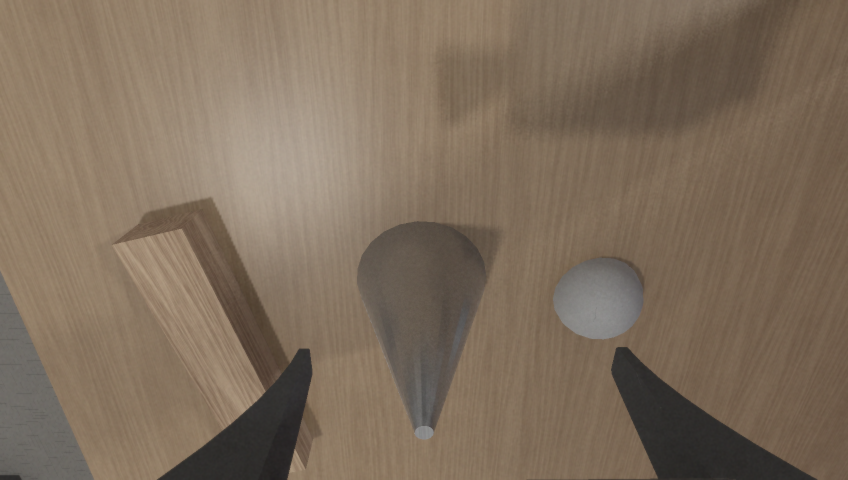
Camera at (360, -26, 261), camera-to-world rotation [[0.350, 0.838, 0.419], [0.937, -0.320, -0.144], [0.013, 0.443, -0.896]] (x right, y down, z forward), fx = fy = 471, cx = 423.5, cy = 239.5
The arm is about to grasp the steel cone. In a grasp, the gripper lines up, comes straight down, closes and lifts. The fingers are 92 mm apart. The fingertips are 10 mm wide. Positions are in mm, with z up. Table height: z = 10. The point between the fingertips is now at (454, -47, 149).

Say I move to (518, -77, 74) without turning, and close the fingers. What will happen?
It slips out of the fingers as they lift.

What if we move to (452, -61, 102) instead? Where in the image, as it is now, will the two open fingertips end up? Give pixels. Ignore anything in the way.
(301, 285) and (534, 285)

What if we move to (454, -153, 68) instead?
(149, 310) and (338, 309)
